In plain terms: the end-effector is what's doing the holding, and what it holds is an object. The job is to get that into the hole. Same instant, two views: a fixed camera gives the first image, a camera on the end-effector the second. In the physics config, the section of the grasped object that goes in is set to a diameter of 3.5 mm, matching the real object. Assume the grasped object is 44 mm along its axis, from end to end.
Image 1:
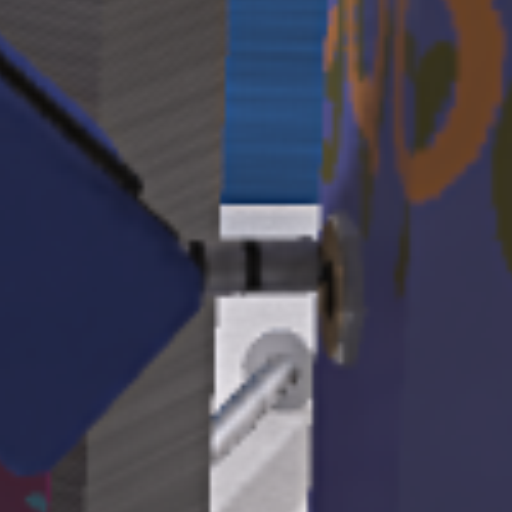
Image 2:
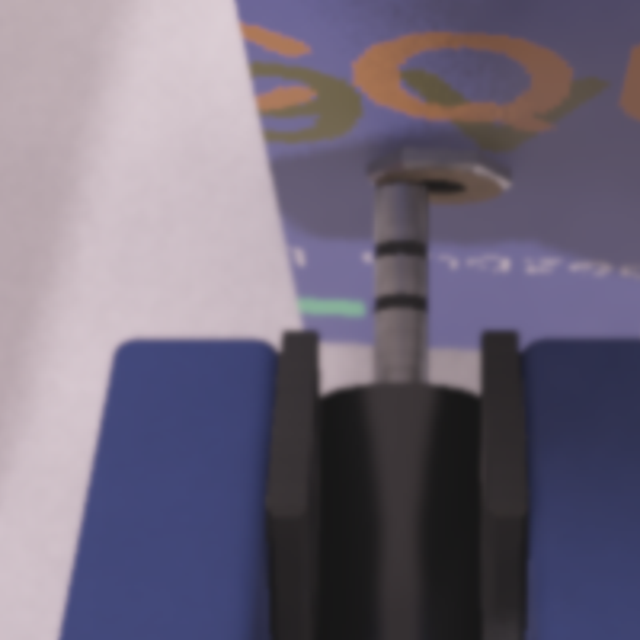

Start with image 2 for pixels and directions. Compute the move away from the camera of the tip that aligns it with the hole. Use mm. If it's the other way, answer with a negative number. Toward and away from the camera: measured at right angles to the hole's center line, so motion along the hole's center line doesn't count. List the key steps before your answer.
Image 2: tip at [401, 184], hole at [438, 186]
Image 1: tip at [320, 264], hole at [330, 289]
Let g be the gap along the axis, d the offset away from image 2's camera, and s the offset to the right in image 2
s ≈ -2.4 mm
In image 2 it looks 0.0 mm out along the axis: 0.96 g + 0.27 d = 0.0
In image 1 it looks -1.6 mm across the axis (down is positive): 0.95 d + 0.31 s = -1.6
Solving: g = 0.3 mm, d = -0.9 mm
Answer: 0.9
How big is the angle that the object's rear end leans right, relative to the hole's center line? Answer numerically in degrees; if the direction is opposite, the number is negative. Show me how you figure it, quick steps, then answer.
Tip at [401, 184]
20 mm back along its center line: [400, 493]
If it were straight, that would be at [384, 493]
The difference has a component of 15.6 px right
At about 16.01 px/mm, that's 15.6 / 16.01 = 1.0 mm
Its rear end leans asin(1.0 / 20) = 3° that way, so its tip points left
Answer: 3
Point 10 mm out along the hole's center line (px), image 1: [172, 292]
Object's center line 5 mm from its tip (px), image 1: [243, 266]
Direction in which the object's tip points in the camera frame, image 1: [0.97, 0.01, 0.24]
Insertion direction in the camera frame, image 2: [0.05, -0.92, 0.38]
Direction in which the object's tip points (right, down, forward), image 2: [0.00, -0.93, 0.38]
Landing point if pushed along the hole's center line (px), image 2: [401, 181]
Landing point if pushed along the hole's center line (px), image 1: [324, 264]
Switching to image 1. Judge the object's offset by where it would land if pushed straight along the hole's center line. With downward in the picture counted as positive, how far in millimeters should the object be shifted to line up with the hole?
+1.5 mm
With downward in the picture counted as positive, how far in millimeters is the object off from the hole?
-1.5 mm
